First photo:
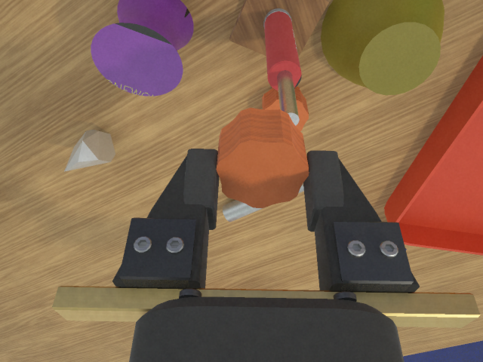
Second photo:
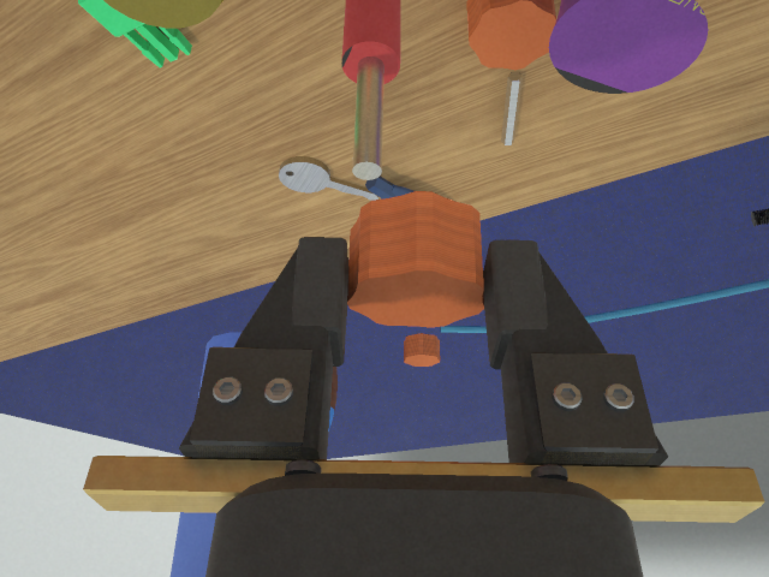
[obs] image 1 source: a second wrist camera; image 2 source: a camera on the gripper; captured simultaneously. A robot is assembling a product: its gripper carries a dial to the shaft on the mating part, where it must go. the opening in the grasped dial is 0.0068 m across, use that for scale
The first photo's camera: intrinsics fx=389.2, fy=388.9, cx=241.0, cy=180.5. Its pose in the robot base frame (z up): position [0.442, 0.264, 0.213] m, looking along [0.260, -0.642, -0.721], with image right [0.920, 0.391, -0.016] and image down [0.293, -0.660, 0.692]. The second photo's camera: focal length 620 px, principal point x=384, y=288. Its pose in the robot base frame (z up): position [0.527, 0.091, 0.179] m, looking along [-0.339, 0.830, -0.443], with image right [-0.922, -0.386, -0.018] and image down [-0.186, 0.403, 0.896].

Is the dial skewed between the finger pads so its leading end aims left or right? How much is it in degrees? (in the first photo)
0°
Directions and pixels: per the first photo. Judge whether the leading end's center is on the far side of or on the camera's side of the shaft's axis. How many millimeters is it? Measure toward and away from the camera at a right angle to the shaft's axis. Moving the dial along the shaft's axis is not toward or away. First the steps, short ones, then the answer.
The first photo: leading end at x=260, y=142, shaft at x=290, y=120
The second photo: leading end at x=416, y=227, shaft at x=367, y=171
Let g be the gap along the axis, d the offset away from the first photo's camera, and s the offset to the right in the first photo
s ≈ -10.7 mm
In the first photo it looks 5.8 mm out along the axis: 0.58 g + 0.81 d + 0.05 s = 5.8
In the second photo it looks 11.3 mm out along the axis: 0.8 g - 0.59 d + 0.11 s = 11.3
Solving: g = 14.0 mm, d = -2.2 mm
So: Camera's side, 2.2 mm
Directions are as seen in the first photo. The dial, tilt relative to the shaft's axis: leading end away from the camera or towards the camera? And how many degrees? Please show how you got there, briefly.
Leading end at x=260, y=142
10 mm back along its center line: x=261, y=161
If it were straight, that would be at x=261, y=161
The difference has a component of 0.5 px towards the camera
At about 2.38 px/mm, that's 0.5 / 2.38 = 0.2 mm
Its back end leans asin(0.2 / 10) = 1° that way, so its leading end points away from the camera
So: Away, 1°
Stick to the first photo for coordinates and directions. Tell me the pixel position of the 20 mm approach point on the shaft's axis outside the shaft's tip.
x=294, y=155
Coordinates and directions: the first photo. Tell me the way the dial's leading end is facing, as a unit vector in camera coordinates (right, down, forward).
[0.01, -0.68, 0.74]
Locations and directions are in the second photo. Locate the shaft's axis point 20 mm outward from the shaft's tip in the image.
x=364, y=249
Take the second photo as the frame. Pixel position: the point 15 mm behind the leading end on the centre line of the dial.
x=416, y=292
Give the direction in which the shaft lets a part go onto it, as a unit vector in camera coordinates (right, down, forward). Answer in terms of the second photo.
[0.02, -0.90, 0.44]
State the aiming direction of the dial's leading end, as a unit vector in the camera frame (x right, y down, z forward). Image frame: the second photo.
[0.02, -0.91, 0.42]
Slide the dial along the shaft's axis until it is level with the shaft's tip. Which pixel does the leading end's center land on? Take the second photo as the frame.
x=416, y=174
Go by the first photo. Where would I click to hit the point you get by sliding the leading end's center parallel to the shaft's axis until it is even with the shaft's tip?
x=260, y=118
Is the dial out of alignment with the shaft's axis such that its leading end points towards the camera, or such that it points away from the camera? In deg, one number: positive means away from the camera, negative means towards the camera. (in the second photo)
-1
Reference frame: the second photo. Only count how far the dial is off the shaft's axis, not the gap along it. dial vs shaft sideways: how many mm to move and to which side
10.9 mm, left
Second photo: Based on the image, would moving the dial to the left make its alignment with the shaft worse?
No
